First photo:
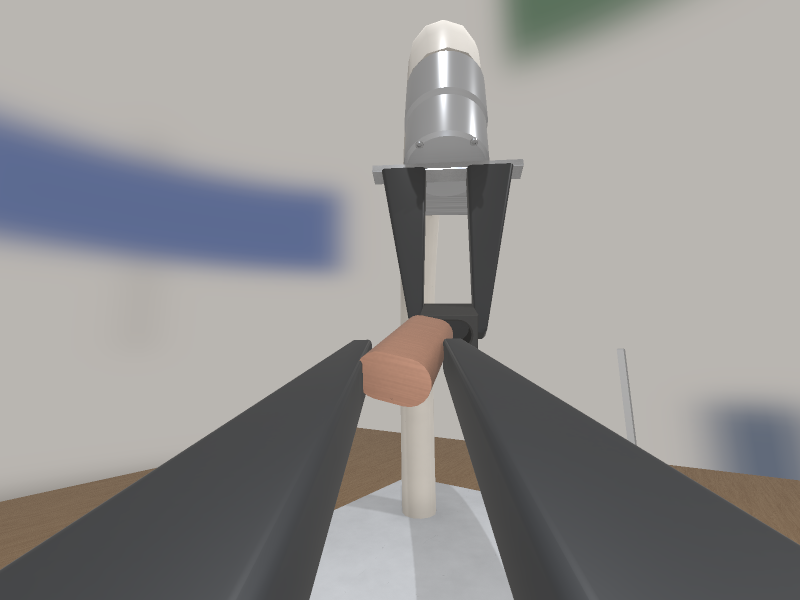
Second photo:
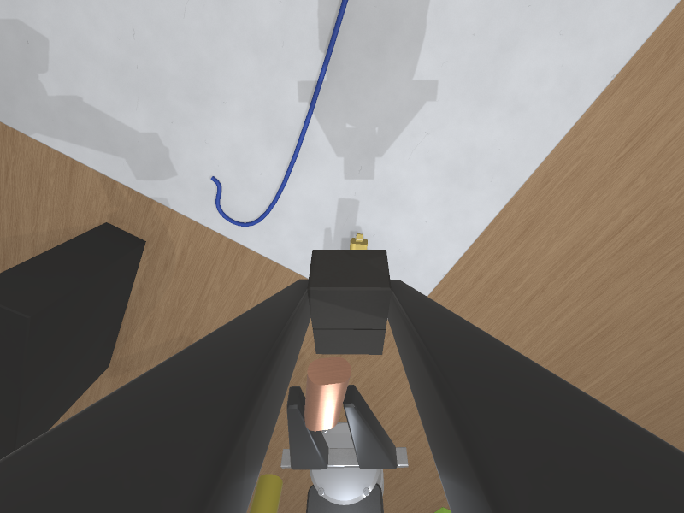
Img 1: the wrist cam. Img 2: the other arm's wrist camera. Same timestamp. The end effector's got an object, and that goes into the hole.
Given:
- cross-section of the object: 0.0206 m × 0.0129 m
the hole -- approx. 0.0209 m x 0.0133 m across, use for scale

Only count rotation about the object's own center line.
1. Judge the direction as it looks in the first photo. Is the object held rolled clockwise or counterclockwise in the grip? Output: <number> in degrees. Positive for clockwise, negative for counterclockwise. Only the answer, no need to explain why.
11
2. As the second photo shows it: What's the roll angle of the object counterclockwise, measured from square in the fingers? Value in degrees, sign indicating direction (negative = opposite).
11
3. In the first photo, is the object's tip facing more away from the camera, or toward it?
Away
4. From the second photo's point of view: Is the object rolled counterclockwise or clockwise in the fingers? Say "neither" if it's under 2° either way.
Counterclockwise
